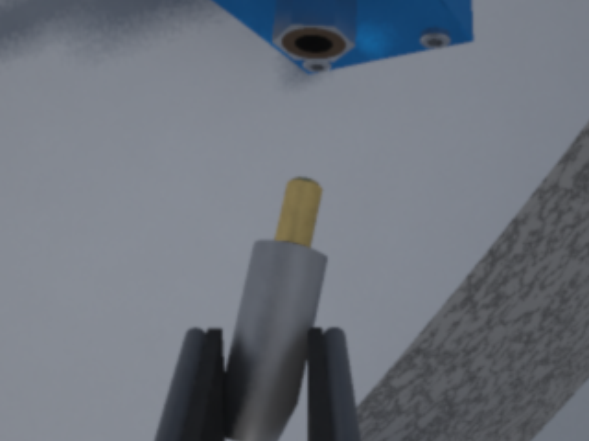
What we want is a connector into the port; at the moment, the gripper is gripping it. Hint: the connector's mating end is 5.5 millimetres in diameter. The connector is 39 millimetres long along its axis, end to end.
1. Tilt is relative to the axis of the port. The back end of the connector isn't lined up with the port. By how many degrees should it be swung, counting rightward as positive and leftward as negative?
+8°
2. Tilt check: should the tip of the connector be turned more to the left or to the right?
left
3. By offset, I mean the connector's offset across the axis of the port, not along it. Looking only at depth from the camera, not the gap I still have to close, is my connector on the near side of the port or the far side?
It's on the far side.
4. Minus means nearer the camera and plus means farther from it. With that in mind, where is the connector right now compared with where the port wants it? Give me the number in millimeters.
+2 mm
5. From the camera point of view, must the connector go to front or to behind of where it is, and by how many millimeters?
To front, 2 mm
